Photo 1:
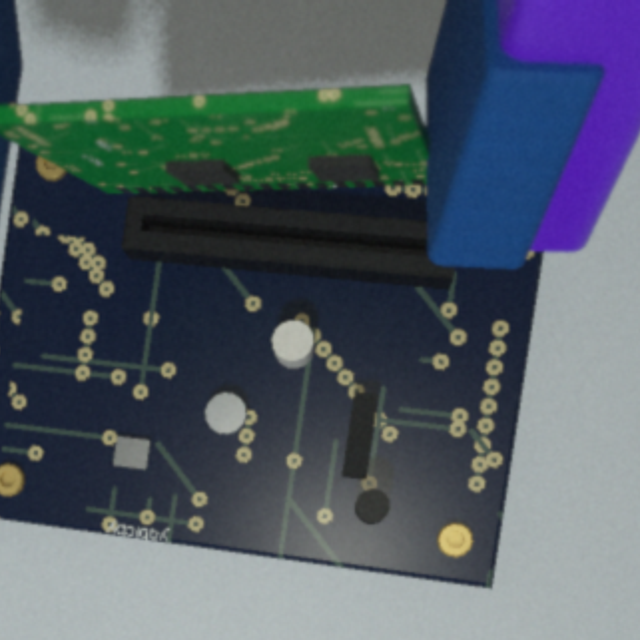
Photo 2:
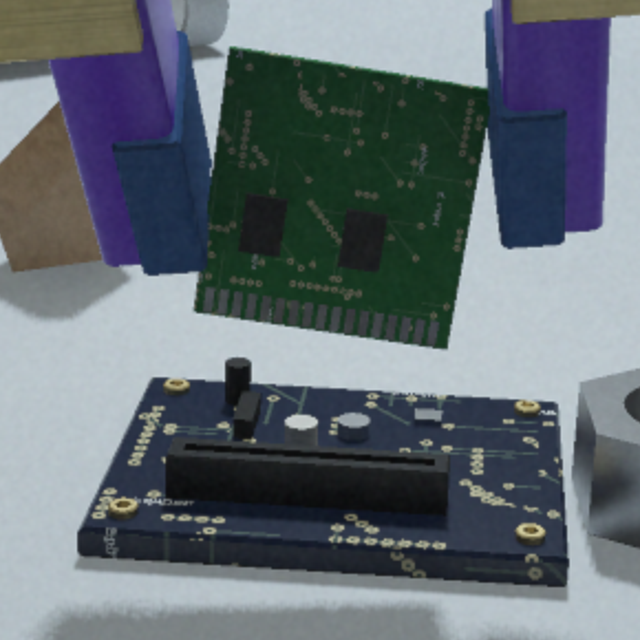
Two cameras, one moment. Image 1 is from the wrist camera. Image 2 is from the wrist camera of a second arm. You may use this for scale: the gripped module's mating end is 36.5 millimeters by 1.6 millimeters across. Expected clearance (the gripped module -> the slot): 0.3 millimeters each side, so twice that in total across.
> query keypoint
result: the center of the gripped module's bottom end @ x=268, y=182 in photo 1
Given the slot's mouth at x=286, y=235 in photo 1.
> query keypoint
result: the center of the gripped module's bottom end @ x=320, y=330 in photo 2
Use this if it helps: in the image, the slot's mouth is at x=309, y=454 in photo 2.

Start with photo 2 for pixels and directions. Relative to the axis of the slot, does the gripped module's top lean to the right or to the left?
Right
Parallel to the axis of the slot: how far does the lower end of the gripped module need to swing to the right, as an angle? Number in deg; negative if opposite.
7
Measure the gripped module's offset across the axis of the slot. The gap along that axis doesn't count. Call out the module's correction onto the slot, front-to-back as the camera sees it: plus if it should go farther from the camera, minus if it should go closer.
+0.8 mm
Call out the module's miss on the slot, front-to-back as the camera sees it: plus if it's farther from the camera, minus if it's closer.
-0.8 mm
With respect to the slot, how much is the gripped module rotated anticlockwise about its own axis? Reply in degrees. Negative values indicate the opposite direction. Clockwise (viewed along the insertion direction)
5
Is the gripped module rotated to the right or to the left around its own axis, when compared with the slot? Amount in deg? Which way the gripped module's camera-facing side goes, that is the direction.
Right, 5°
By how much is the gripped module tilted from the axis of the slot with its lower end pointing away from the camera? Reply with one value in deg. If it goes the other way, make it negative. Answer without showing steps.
-7
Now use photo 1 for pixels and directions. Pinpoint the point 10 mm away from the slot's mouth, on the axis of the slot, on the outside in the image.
x=283, y=214
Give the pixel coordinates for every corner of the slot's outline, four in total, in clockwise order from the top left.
x=142, y=214, x=440, y=240, x=437, y=257, x=140, y=230
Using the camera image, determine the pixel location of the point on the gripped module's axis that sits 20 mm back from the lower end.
x=228, y=146
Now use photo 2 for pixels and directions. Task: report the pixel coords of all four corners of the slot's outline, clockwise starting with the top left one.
x=185, y=443, x=435, y=459, x=434, y=465, x=183, y=449
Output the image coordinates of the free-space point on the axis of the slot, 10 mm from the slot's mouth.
x=310, y=392
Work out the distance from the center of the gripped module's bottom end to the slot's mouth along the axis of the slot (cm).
2.02 cm
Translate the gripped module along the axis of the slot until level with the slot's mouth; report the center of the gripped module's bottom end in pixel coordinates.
x=317, y=457
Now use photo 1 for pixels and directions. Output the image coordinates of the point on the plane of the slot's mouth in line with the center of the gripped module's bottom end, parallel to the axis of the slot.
x=277, y=229
